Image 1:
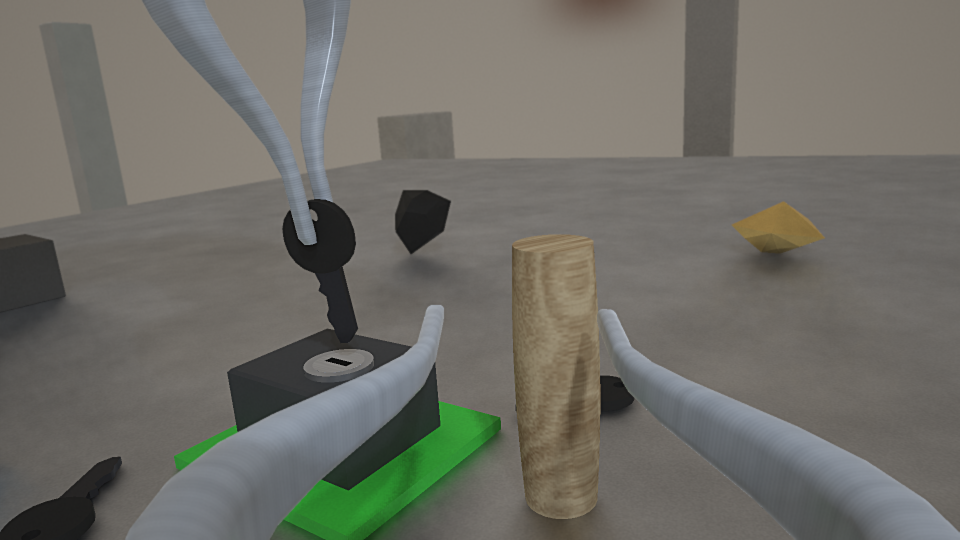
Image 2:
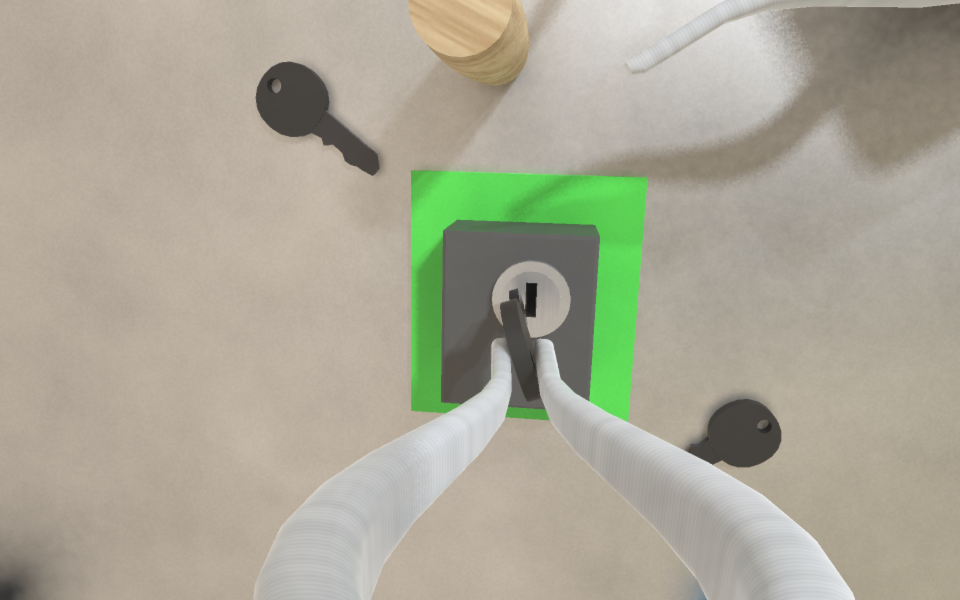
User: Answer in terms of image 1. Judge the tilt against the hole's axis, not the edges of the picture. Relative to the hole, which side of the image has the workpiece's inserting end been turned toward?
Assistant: Right
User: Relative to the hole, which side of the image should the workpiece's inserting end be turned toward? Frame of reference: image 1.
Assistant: Left
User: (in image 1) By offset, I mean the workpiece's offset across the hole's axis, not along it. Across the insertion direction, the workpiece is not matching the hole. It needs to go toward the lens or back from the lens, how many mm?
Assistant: Toward the lens, 1.3 mm.
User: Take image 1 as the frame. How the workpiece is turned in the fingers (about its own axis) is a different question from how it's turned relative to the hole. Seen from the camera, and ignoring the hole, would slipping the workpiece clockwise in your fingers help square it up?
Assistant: Yes
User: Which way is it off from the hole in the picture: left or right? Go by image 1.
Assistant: Right
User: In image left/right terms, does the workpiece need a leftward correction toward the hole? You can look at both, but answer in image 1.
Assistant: Yes
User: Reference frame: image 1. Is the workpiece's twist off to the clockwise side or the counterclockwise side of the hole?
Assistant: counterclockwise
